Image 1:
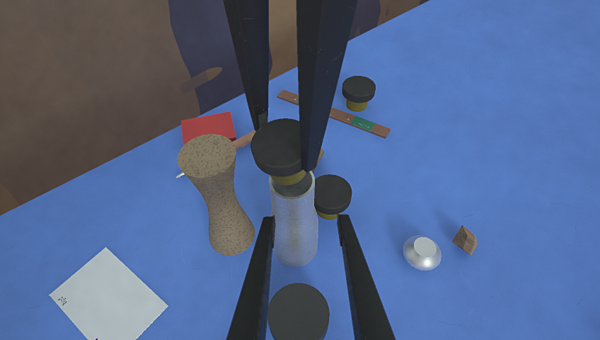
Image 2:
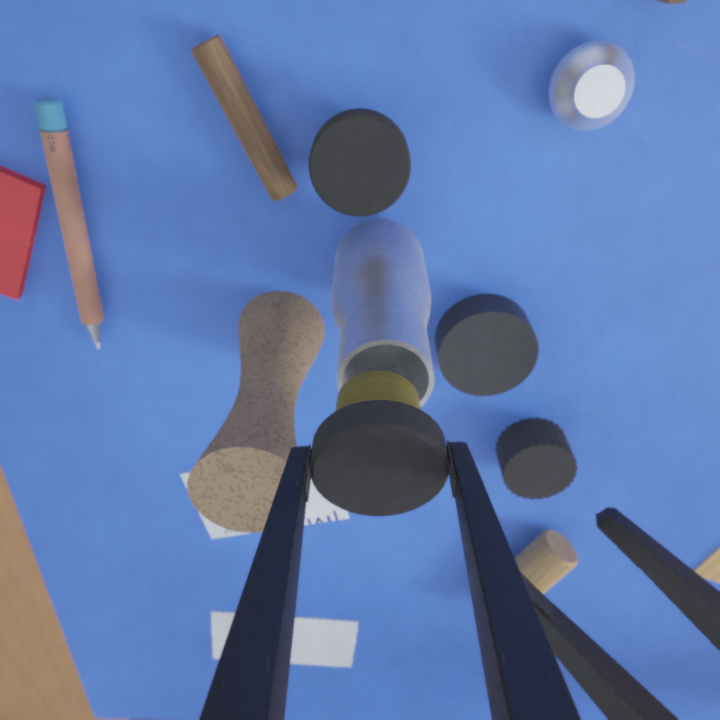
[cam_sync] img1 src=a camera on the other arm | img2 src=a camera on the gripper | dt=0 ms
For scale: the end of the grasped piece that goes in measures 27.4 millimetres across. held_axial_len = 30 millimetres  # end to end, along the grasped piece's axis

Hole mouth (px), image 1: [291, 180]
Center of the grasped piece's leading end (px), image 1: [287, 168]
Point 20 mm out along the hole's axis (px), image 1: [290, 161]
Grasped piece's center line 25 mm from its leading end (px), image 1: [282, 145]
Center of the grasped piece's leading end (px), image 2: [377, 402]
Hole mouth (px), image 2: [385, 381]
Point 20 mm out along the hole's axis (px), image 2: [387, 419]
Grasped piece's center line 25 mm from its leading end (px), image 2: [379, 463]
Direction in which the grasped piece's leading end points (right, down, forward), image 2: [0.01, -0.63, 0.77]
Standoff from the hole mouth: 10.3 mm
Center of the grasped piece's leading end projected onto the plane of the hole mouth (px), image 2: [377, 383]
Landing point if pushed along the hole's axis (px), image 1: [288, 178]

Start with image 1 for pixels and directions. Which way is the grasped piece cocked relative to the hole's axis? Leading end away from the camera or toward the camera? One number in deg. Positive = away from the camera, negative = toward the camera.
4

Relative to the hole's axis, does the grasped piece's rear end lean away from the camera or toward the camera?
Toward

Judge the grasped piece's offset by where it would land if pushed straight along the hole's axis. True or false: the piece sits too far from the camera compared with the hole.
True

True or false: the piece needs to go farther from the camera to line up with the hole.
False

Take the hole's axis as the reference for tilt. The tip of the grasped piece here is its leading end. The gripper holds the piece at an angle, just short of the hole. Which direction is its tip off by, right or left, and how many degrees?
Right, 5 degrees

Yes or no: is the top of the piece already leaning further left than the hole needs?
yes
